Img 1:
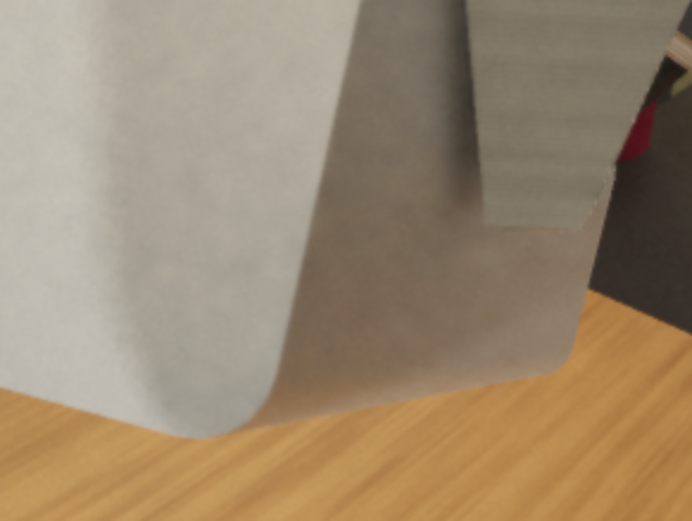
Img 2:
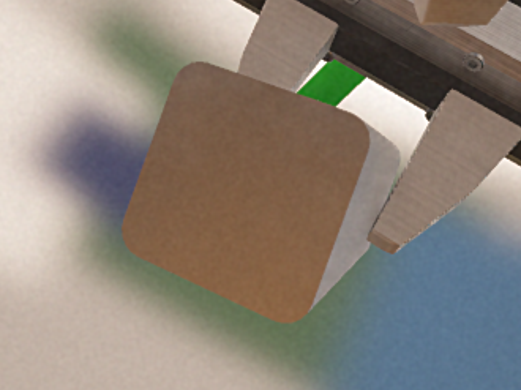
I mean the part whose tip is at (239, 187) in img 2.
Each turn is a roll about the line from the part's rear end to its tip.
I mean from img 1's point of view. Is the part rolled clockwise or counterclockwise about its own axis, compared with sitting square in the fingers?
Clockwise
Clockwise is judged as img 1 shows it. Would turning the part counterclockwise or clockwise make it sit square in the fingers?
Counterclockwise
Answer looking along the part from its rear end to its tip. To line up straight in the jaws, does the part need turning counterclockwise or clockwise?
Counterclockwise
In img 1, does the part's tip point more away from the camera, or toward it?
Away
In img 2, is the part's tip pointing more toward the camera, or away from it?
Toward
